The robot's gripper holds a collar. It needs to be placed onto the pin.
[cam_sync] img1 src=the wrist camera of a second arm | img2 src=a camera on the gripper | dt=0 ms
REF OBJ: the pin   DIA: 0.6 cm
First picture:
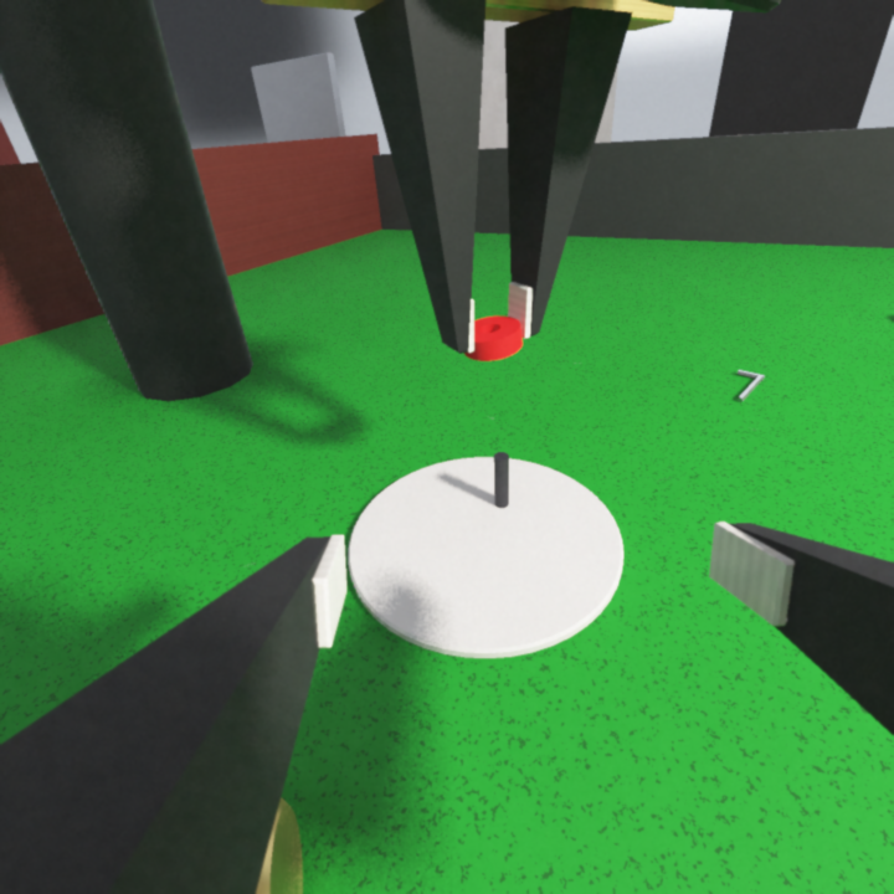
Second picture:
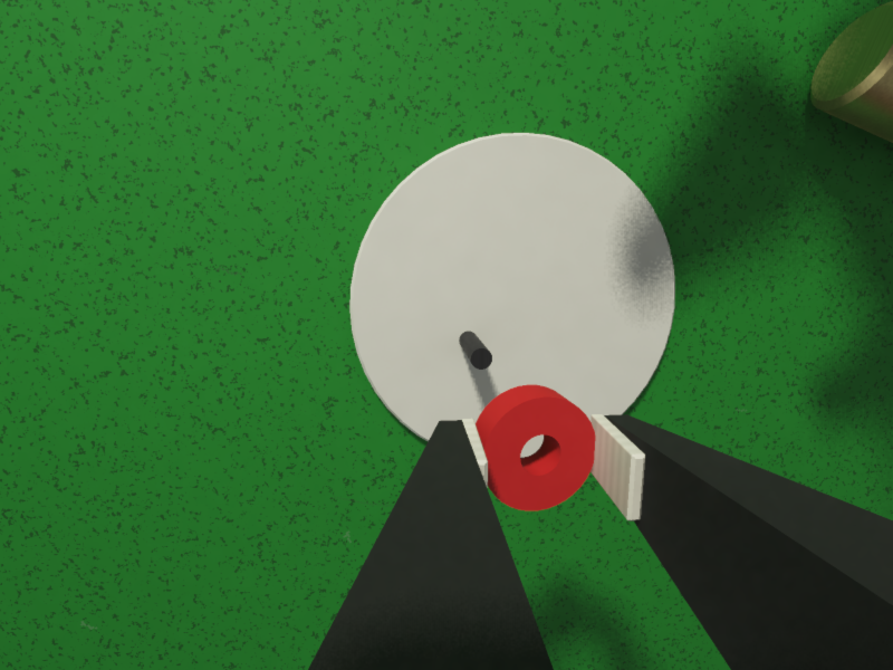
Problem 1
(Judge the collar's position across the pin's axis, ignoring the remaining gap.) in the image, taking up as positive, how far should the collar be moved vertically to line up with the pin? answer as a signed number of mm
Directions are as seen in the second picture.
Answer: +4 mm
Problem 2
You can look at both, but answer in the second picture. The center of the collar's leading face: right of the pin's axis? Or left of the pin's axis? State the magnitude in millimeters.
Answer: 0 mm
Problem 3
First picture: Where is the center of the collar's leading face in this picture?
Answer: (492, 347)
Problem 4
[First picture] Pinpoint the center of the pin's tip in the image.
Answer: (501, 456)
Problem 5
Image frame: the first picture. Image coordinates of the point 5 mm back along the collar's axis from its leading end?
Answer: (491, 334)
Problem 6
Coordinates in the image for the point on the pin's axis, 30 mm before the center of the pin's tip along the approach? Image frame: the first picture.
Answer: (500, 388)
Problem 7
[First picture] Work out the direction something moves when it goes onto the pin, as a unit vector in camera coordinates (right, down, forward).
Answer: [0.07, 0.84, 0.54]
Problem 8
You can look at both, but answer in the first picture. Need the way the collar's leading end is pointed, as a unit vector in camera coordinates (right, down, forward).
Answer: [0.18, 0.80, 0.58]
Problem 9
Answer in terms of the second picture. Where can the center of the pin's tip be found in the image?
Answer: (481, 358)
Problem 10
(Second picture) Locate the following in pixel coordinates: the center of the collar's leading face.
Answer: (524, 438)
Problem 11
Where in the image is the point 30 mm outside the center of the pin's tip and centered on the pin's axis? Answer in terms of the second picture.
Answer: (506, 393)
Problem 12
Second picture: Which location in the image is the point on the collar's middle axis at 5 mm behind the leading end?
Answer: (535, 449)
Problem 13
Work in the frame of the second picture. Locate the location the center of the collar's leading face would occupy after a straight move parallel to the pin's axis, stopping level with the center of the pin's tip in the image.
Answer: (482, 373)
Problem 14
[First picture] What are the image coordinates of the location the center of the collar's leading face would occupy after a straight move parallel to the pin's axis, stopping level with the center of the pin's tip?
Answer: (494, 451)
